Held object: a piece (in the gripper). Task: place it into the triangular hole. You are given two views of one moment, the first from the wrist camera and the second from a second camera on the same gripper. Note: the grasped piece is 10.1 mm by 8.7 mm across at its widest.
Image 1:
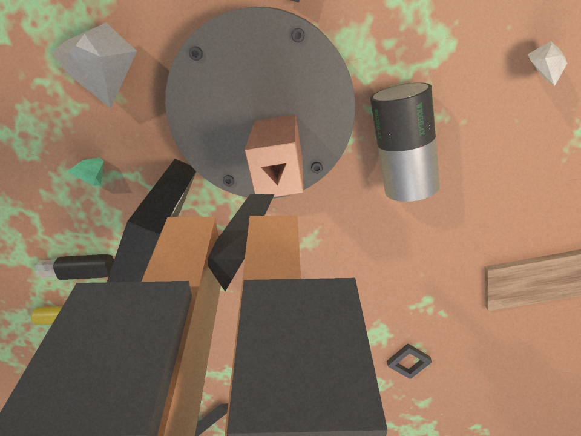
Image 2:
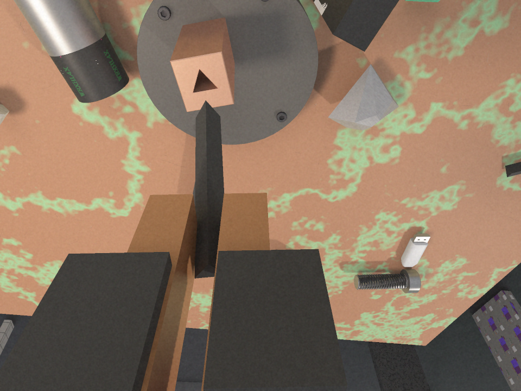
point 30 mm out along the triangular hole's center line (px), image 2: (198, 116)
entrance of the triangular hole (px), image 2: (203, 83)
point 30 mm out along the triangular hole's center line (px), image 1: (271, 200)
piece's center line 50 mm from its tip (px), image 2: (209, 215)
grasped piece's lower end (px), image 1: (262, 200)
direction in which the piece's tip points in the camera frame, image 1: [0.07, -0.28, 0.96]
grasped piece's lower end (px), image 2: (207, 111)
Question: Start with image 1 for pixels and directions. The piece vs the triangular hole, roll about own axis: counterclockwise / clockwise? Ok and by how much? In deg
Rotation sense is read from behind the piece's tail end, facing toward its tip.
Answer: clockwise, 9°
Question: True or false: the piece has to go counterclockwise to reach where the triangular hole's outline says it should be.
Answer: True.
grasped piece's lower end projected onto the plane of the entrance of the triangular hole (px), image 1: (267, 174)
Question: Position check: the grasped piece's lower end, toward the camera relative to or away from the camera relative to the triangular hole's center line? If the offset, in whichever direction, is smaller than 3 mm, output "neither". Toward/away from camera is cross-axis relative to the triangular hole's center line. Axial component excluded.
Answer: neither
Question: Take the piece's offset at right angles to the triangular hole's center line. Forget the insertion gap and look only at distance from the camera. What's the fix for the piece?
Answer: Move it toward the camera.
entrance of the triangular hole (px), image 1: (274, 172)
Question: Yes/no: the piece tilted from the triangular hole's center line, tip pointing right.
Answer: yes
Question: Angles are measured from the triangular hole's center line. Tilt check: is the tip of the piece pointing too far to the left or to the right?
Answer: right
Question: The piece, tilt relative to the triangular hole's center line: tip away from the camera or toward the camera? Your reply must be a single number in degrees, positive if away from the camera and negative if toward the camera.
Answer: 12
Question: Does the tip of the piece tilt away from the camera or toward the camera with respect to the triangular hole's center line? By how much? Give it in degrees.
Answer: away, 12°
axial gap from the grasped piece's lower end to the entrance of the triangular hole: 28 mm
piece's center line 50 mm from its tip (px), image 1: (239, 242)
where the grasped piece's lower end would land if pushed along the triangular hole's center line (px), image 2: (211, 81)
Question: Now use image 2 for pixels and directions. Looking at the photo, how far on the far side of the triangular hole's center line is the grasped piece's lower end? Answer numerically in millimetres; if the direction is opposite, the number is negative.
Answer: -2
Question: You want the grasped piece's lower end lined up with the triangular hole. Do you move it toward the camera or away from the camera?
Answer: away
